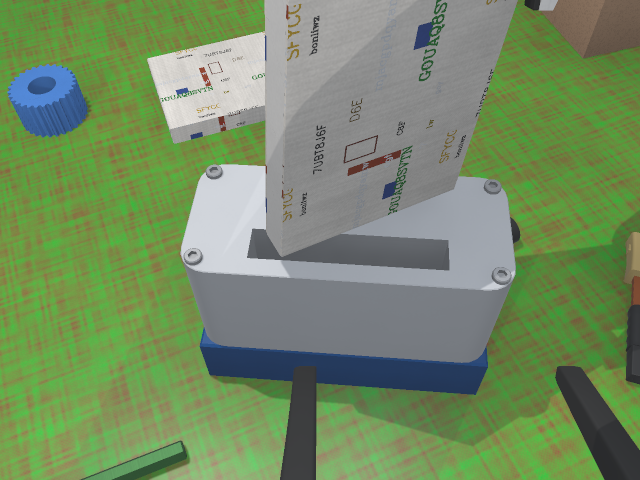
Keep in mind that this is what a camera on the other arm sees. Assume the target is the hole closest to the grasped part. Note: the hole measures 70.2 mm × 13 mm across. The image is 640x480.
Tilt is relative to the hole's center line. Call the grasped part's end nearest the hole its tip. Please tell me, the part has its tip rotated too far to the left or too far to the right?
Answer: Too far to the left.
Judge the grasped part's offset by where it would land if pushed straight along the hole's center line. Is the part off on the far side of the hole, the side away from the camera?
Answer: Yes
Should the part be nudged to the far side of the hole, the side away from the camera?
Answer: No
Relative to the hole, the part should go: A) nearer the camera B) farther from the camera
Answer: A
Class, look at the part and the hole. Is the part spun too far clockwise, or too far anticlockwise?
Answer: anticlockwise
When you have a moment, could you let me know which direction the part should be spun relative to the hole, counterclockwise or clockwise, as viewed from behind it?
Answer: Clockwise
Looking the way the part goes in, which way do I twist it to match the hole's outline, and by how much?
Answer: Clockwise, 34°
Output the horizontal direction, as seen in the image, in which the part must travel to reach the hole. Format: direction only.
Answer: left
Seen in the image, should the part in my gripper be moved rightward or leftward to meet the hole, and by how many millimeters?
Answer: Leftward, 4.6 mm
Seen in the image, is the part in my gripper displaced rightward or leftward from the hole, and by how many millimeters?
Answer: Rightward, 4.6 mm
